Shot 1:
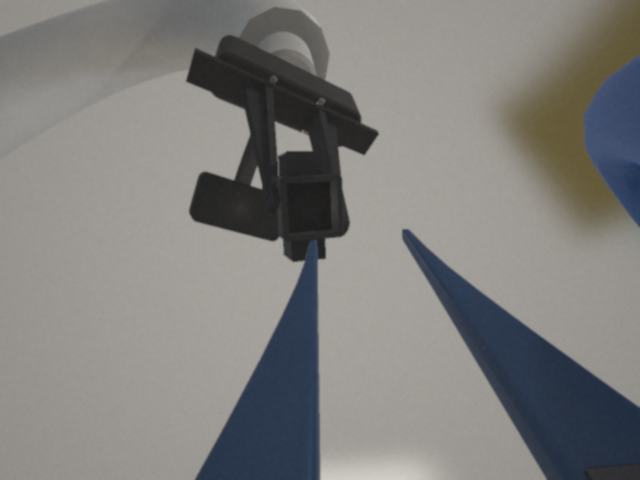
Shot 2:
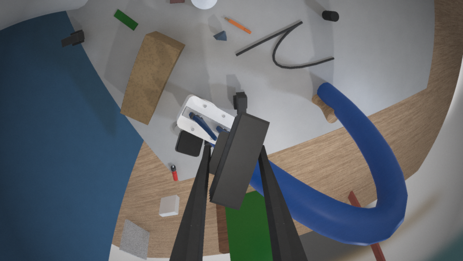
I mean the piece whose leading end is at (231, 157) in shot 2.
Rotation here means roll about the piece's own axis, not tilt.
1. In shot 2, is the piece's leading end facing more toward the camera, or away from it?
Away
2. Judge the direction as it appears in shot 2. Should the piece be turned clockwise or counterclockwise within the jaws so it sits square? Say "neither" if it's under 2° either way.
Counterclockwise
